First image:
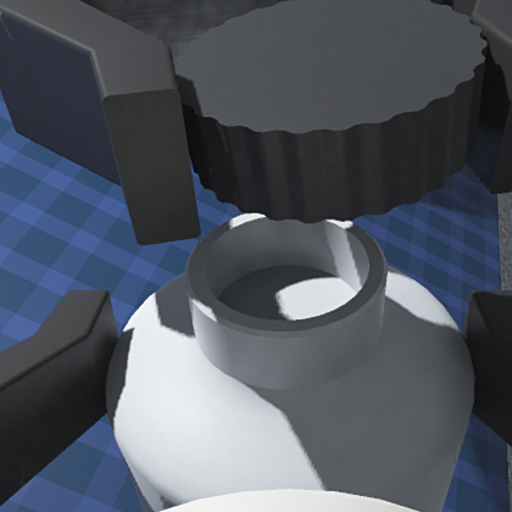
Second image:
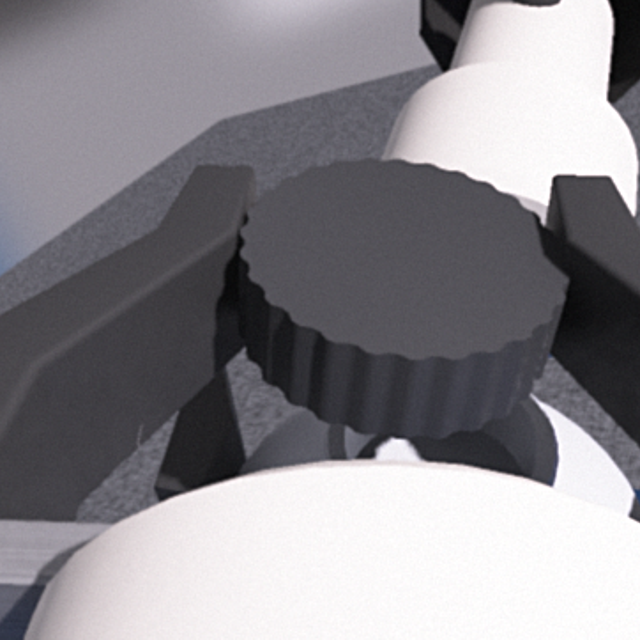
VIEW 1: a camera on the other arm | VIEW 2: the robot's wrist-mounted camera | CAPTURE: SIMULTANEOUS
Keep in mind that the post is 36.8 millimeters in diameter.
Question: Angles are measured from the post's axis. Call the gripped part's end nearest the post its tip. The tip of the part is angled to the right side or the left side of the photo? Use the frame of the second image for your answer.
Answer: It is angled to the left side.

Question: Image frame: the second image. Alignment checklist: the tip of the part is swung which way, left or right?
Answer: left

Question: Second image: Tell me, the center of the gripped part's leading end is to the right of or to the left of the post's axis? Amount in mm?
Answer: left, 8 mm

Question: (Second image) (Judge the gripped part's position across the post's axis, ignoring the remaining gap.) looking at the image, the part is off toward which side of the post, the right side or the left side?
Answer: the left side

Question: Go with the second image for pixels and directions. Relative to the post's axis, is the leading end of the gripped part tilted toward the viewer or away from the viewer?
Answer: toward

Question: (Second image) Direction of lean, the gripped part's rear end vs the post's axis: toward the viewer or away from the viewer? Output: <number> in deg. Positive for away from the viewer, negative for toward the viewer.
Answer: 2
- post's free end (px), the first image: (285, 262)
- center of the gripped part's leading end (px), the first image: (330, 135)
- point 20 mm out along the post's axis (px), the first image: (282, 163)
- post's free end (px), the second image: (440, 436)
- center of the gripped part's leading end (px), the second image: (394, 318)
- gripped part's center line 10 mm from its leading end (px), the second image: (402, 262)
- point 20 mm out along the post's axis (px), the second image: (447, 342)
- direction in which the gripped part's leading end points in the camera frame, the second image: [-0.11, 0.83, 0.54]
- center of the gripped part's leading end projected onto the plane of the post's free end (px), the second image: (391, 433)
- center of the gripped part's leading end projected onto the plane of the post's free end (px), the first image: (327, 256)

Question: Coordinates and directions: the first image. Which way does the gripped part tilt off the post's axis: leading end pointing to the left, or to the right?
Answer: right

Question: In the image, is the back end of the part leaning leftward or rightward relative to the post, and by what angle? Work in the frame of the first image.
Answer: Leftward, 5°
